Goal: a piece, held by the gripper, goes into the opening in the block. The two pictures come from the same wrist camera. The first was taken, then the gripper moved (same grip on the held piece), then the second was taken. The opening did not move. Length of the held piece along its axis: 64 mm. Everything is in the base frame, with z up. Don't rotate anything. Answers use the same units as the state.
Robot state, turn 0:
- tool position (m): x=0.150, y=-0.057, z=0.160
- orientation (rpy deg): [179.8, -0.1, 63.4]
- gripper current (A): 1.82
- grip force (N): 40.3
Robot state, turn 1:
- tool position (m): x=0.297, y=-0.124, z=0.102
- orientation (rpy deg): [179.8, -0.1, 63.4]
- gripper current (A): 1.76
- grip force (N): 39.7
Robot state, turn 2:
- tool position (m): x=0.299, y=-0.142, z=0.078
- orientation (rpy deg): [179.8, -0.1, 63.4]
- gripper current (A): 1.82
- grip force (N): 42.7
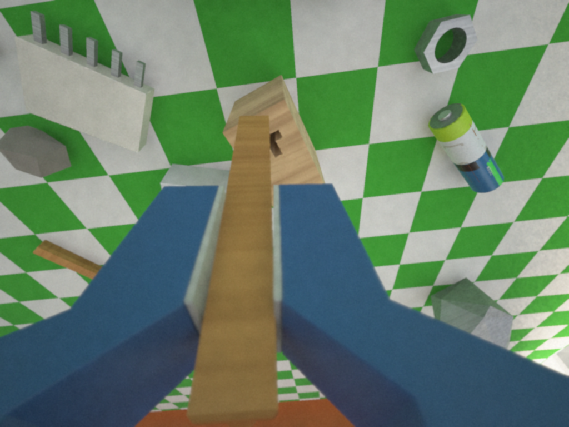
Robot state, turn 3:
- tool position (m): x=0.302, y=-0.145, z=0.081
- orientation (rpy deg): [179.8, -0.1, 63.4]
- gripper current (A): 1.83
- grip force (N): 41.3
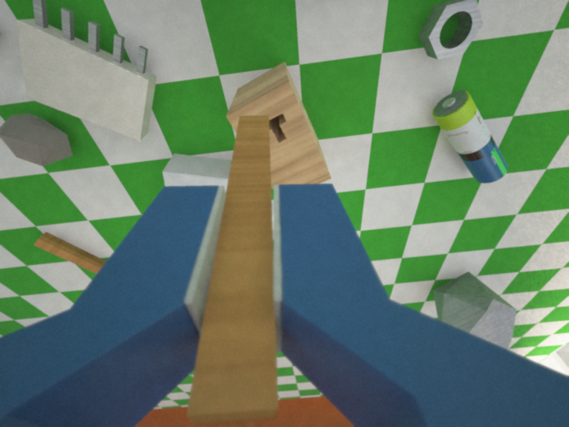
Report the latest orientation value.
[179.8, -0.1, 63.4]
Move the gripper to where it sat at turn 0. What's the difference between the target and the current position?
x=-0.152, y=0.088, z=0.079
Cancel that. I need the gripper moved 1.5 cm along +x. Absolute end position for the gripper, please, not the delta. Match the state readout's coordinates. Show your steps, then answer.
Now at x=0.302, y=-0.145, z=0.081
Move by x=0.015, y=0.000, z=0.000
x: 0.302 + 0.015 = 0.317
y: -0.145 + 0.000 = -0.145
z: 0.081 + 0.000 = 0.081
So: x=0.317, y=-0.145, z=0.081
